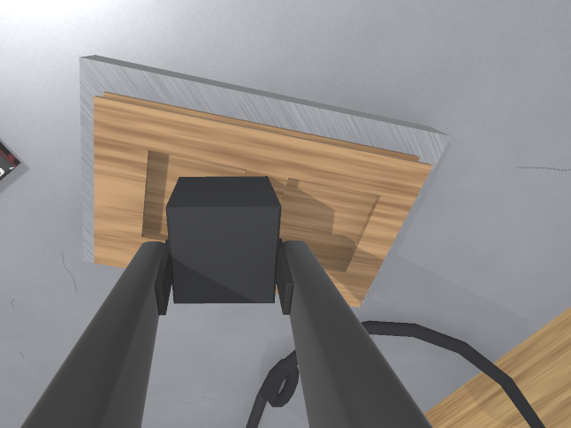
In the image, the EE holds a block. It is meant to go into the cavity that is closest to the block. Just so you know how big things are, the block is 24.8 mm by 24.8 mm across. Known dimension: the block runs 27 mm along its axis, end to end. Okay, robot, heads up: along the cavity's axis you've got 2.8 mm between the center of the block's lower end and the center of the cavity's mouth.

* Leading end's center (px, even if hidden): (223, 217)
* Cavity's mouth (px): (191, 205)
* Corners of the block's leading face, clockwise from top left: (181, 178), (265, 177), (261, 252), (186, 253)
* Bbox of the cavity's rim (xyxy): [141, 150, 246, 252]
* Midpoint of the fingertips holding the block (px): (223, 252)
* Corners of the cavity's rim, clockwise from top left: (148, 150), (246, 169), (227, 252), (141, 236)
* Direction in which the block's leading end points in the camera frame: [0.00, -0.45, 0.89]
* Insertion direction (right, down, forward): [0.02, -0.53, 0.85]
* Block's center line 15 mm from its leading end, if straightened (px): (222, 242)
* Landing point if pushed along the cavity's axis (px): (223, 213)

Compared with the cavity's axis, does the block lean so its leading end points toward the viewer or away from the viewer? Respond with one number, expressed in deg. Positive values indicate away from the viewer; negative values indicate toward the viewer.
5.3

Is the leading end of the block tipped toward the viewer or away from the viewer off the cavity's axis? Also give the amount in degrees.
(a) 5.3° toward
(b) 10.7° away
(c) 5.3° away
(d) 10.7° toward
c

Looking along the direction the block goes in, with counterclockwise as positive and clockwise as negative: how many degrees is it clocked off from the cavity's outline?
11.3°

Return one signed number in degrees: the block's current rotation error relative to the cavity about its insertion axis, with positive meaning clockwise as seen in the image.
-11.3

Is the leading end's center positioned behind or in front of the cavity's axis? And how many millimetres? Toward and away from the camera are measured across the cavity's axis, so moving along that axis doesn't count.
1.2 mm behind

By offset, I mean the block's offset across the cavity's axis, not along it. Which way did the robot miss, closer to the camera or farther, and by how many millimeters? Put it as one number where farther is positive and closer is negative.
+1.2 mm

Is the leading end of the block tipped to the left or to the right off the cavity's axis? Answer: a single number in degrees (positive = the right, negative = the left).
-0.3
